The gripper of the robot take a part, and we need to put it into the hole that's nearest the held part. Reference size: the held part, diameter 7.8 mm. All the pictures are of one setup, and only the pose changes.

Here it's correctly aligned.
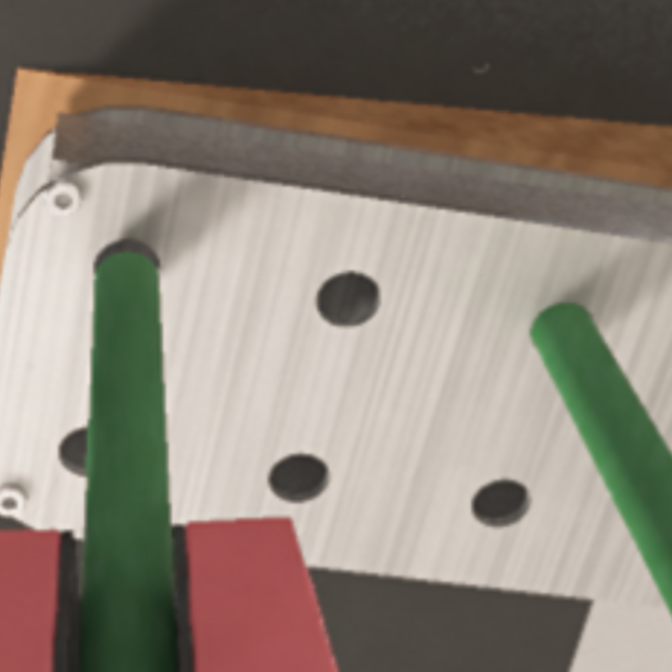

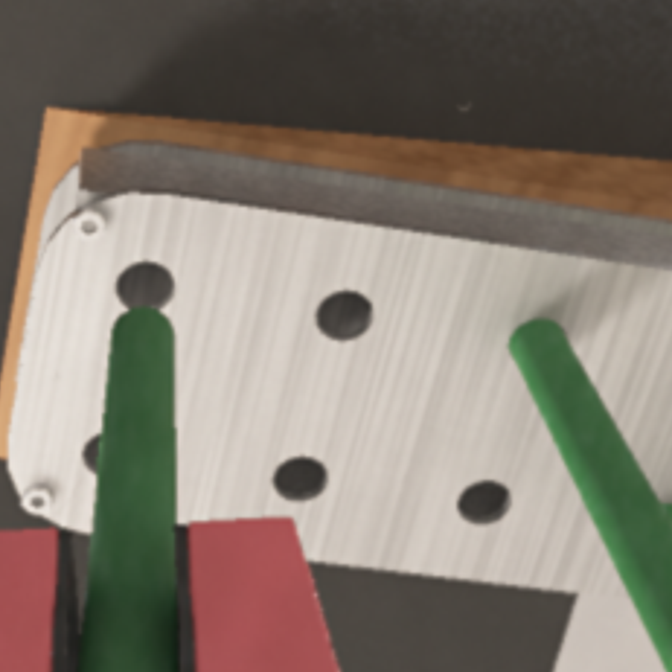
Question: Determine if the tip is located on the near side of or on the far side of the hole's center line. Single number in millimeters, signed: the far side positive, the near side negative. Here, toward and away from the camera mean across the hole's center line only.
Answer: -3.9

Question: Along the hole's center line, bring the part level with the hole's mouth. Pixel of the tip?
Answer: (141, 261)

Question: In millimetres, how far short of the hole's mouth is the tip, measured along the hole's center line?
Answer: 17.1 mm

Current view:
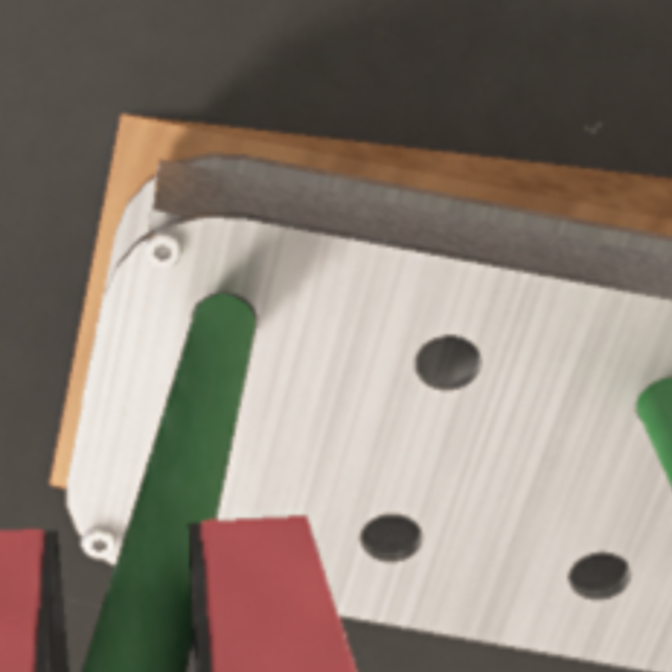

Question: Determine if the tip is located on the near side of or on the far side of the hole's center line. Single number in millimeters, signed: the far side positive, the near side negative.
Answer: -0.1

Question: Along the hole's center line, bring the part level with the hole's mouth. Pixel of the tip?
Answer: (223, 320)

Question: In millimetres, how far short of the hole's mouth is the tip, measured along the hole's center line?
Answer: 0.8 mm

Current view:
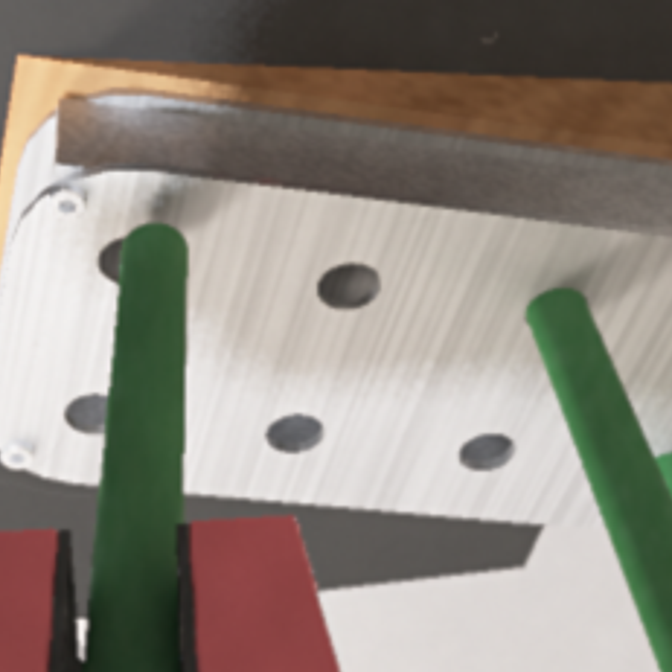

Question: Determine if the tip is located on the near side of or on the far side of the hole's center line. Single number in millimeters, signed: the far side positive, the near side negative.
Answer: -4.9

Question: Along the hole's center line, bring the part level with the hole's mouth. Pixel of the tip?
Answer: (154, 229)

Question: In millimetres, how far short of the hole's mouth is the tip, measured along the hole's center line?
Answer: 3.5 mm

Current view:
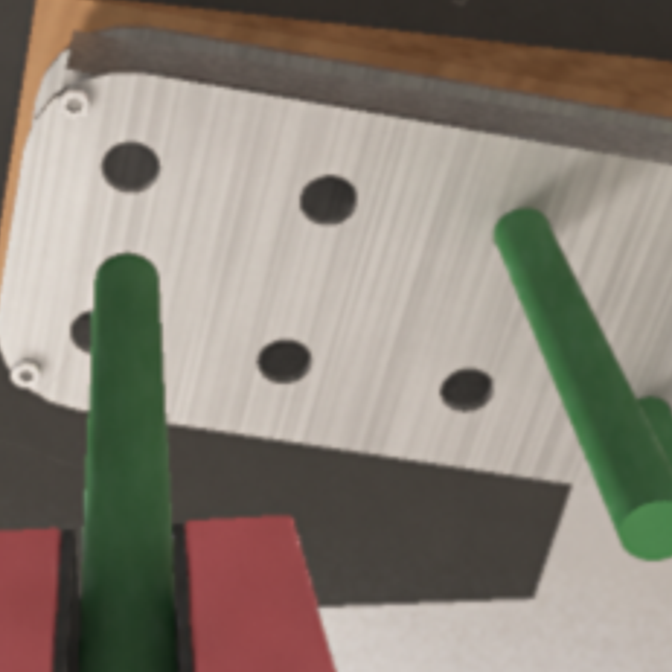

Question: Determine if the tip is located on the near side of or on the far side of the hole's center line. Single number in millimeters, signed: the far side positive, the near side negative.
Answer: 1.4

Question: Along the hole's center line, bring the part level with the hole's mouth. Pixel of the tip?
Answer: (133, 176)

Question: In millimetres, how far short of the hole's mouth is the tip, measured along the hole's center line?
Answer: 24.3 mm

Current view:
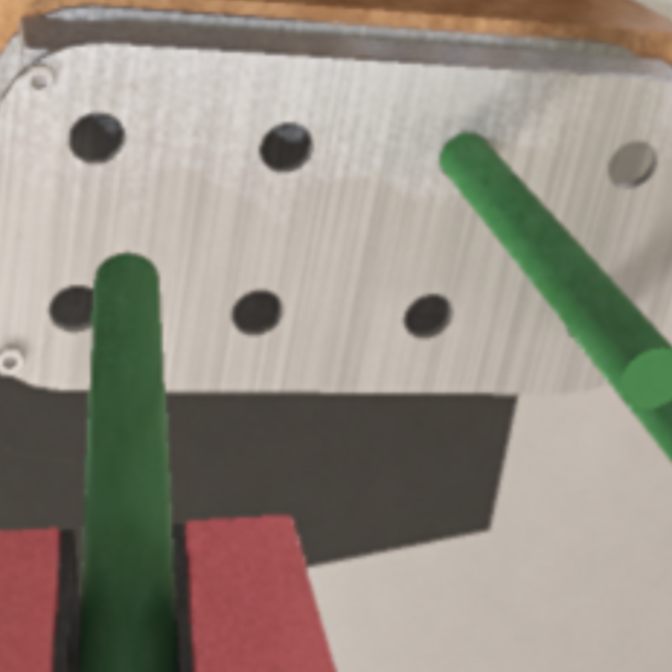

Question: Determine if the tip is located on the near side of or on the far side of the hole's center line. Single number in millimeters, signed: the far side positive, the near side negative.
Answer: 3.9

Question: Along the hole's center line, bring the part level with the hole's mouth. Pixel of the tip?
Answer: (98, 164)

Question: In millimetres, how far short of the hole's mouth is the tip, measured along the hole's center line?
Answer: 30.4 mm

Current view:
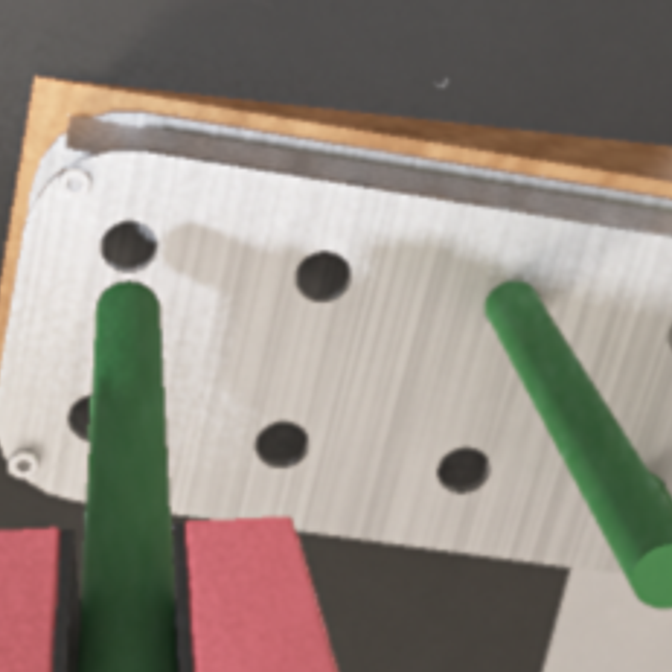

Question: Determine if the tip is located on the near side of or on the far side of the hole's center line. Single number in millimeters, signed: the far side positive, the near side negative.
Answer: -3.5

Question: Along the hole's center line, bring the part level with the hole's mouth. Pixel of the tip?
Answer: (128, 223)

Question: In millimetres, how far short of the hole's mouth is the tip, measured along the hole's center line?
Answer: 23.3 mm

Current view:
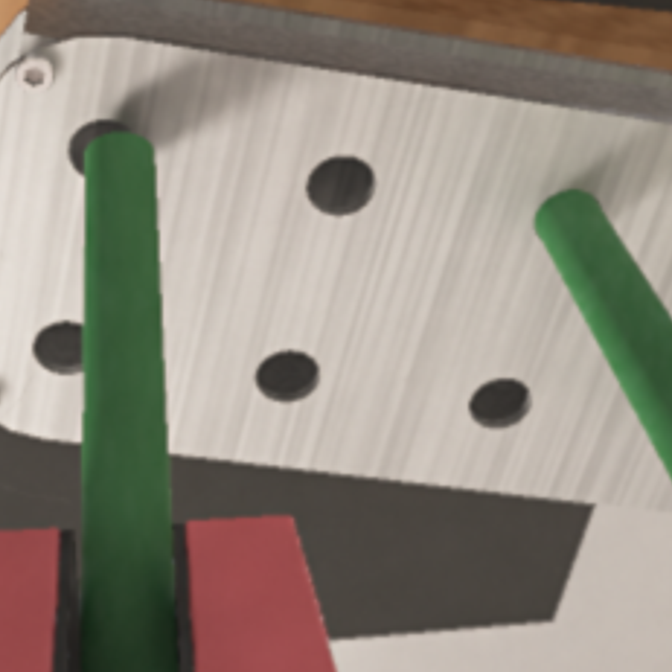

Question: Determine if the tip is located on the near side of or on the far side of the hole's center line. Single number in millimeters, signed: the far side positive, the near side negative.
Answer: -1.0

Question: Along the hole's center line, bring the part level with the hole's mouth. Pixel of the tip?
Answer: (120, 143)

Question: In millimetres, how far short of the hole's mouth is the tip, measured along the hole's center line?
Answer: 2.7 mm
